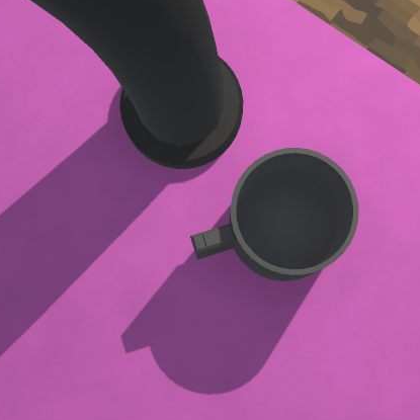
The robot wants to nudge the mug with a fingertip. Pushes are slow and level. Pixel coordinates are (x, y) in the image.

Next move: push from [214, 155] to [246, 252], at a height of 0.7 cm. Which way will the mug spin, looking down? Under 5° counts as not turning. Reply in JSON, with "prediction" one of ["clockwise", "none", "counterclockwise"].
{"prediction": "counterclockwise"}

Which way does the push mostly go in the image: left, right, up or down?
down
